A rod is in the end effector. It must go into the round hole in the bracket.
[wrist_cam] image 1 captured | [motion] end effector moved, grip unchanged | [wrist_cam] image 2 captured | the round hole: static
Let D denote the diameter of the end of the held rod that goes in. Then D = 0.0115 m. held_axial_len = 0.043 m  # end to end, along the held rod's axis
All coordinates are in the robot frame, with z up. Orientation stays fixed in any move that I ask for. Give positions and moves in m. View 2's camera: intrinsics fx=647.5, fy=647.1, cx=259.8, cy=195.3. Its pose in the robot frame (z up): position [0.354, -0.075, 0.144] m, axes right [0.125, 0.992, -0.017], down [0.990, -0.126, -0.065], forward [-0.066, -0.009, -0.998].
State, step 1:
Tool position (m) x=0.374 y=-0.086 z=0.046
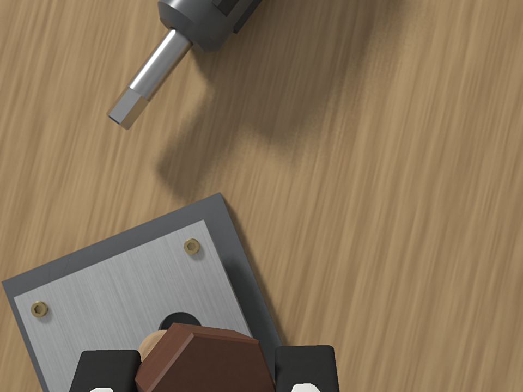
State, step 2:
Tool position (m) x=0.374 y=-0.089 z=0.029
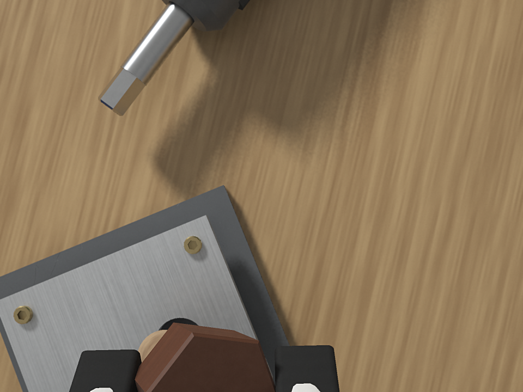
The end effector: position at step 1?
x=0.374 y=-0.086 z=0.046

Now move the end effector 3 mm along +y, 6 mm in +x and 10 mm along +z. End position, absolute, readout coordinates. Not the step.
x=0.380 y=-0.086 z=0.039
